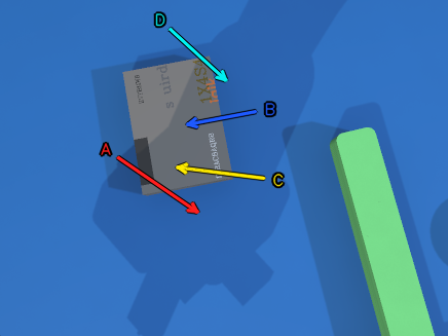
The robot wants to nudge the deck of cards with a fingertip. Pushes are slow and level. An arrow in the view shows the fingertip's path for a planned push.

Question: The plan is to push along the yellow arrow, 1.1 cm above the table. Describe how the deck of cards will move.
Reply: It slides, and turns clockwise by about 40° (seen from above).
